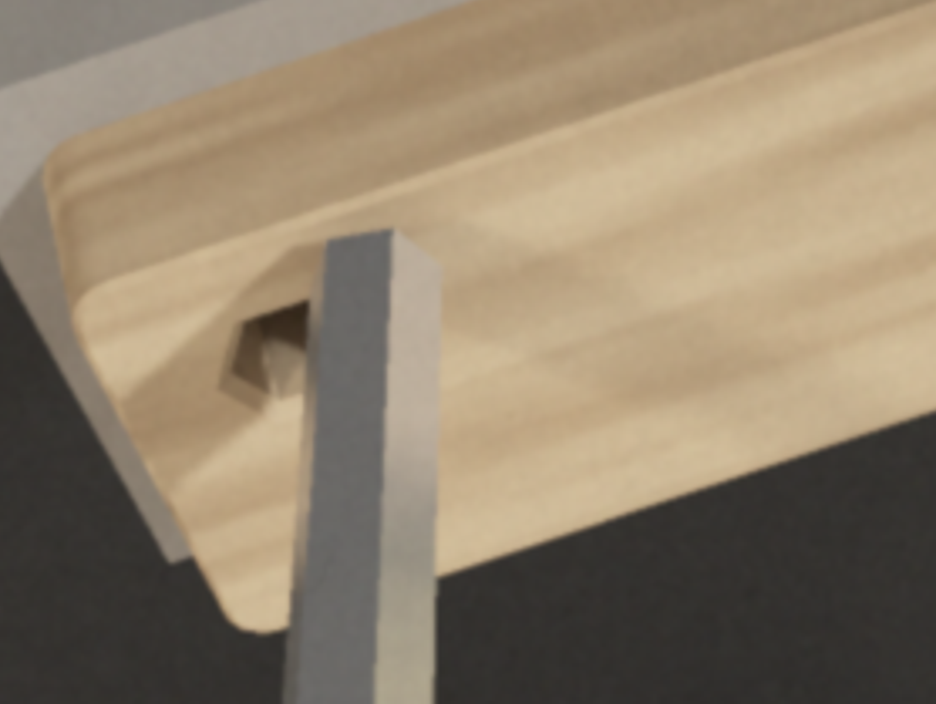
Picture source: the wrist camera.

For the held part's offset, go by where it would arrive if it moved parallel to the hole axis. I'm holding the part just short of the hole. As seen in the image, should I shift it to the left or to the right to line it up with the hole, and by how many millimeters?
To the left, 5 mm
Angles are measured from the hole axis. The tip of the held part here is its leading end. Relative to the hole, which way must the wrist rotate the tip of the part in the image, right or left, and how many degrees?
Left, 14 degrees
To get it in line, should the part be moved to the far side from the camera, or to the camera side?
To the far side from the camera, 6 mm.
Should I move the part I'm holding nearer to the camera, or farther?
I should move it farther.
